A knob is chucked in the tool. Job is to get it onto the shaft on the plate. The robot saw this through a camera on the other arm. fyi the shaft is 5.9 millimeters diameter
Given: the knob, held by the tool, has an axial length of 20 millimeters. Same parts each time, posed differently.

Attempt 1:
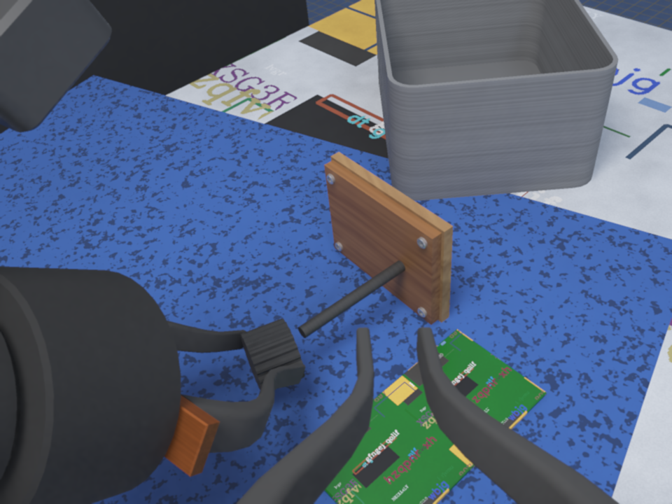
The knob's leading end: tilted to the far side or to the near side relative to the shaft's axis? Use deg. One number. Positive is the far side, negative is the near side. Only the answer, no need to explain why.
-8.4
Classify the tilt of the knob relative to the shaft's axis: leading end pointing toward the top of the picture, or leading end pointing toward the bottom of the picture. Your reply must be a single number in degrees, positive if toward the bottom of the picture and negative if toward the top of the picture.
+12.6
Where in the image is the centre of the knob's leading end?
(293, 347)
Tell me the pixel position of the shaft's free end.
(301, 332)

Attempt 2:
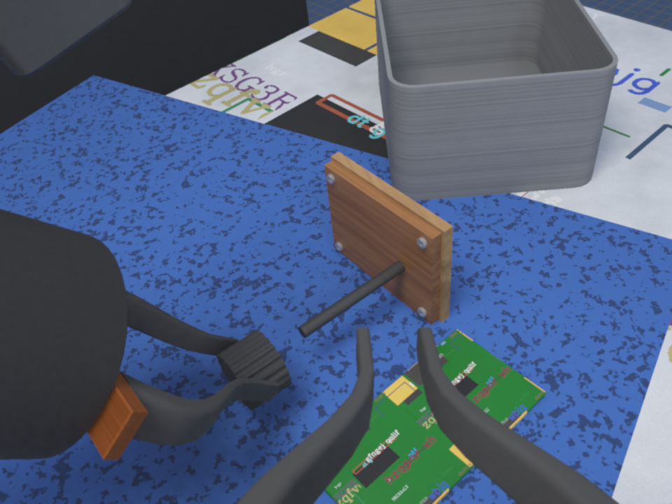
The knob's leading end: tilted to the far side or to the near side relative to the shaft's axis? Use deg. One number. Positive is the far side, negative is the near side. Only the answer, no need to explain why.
-2.3
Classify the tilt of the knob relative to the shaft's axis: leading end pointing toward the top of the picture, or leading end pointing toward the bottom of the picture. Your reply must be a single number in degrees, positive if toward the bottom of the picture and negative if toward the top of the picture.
+0.5
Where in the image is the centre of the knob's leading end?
(273, 357)
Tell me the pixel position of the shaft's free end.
(301, 332)

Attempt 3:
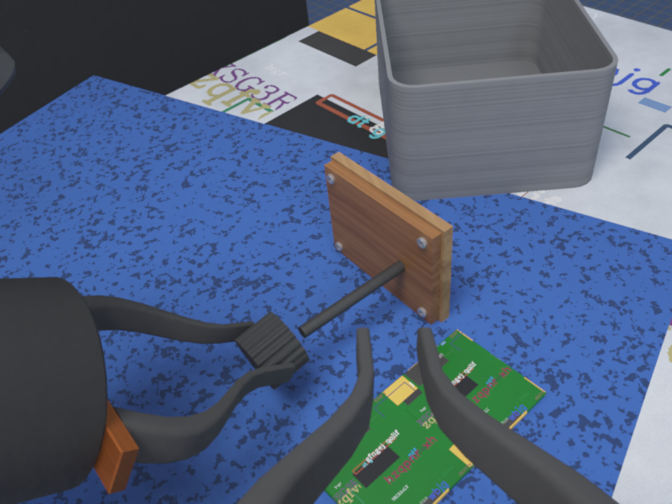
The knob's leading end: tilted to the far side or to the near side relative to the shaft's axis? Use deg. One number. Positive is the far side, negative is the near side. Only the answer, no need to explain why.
-8.2
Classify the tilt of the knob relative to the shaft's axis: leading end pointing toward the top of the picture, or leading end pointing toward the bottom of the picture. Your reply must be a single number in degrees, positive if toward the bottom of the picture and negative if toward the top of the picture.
-5.5
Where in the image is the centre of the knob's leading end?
(289, 336)
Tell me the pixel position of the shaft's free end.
(301, 332)

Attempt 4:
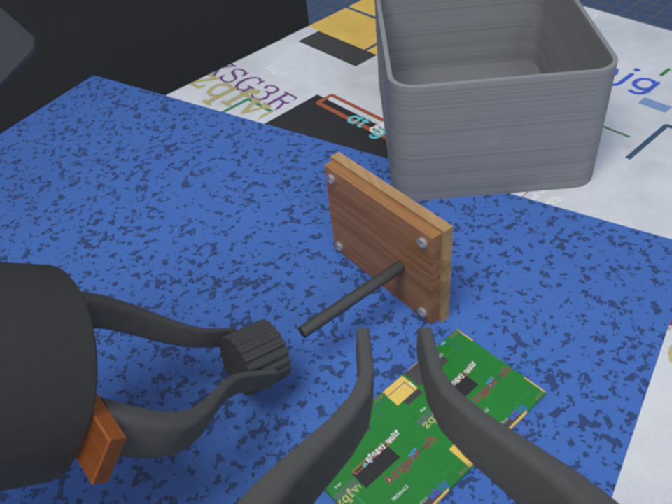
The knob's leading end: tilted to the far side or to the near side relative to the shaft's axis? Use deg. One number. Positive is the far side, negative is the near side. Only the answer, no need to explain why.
+8.2
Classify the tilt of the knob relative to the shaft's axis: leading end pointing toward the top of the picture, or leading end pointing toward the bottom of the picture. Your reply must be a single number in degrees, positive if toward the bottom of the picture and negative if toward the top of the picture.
+7.5
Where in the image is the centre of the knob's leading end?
(273, 347)
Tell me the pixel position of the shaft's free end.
(301, 332)

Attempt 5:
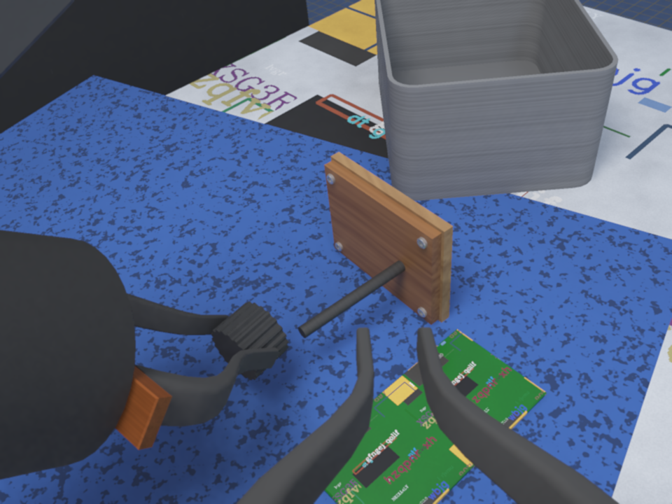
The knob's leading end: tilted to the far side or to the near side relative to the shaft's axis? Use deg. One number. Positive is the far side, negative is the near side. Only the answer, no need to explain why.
+6.8
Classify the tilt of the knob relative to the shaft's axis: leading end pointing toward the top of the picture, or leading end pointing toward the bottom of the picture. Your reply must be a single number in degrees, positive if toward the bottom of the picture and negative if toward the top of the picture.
-8.3
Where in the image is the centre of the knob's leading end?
(265, 326)
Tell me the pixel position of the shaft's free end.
(301, 332)

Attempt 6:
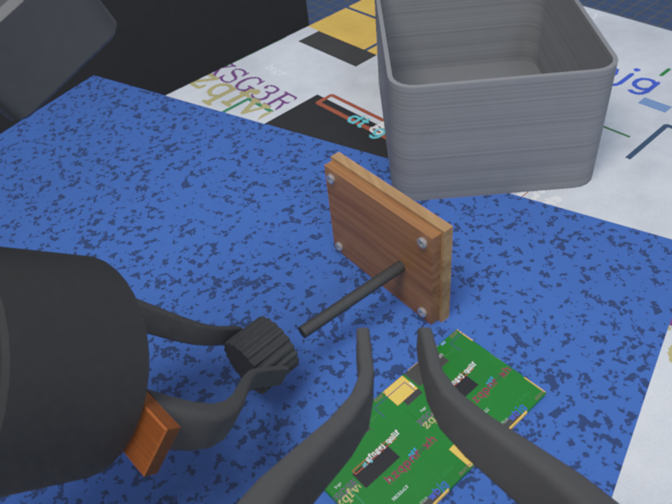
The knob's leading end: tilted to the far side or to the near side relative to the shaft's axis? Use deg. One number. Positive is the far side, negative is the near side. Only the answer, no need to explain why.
+4.1
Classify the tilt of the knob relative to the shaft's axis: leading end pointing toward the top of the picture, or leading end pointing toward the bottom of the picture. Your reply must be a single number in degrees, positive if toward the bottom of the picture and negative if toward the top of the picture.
-4.5
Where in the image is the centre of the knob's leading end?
(278, 341)
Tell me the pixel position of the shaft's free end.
(301, 332)

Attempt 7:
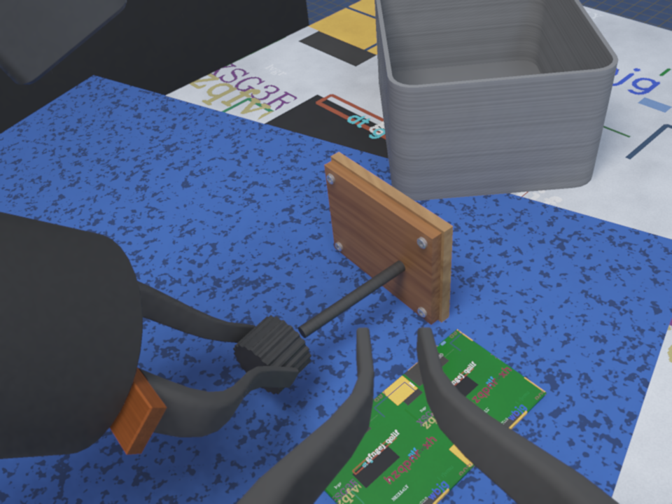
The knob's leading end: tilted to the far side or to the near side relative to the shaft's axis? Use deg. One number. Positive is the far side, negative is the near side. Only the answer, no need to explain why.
+6.8
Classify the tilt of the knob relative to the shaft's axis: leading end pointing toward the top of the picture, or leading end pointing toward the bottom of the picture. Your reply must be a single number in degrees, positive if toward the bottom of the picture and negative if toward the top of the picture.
-9.4
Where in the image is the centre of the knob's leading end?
(287, 339)
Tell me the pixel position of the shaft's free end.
(301, 332)

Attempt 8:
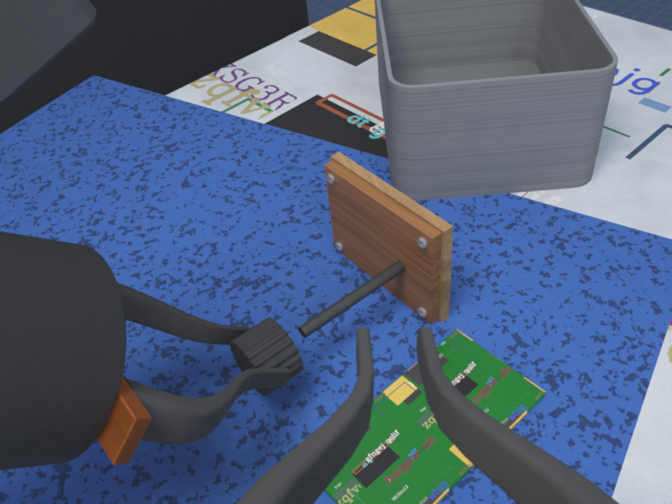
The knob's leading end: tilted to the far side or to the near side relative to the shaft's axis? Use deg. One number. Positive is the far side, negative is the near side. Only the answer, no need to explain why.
0.0
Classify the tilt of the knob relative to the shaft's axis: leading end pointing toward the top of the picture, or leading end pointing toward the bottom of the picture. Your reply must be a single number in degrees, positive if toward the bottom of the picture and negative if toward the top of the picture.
0.0
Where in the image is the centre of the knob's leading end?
(284, 344)
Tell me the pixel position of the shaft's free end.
(301, 332)
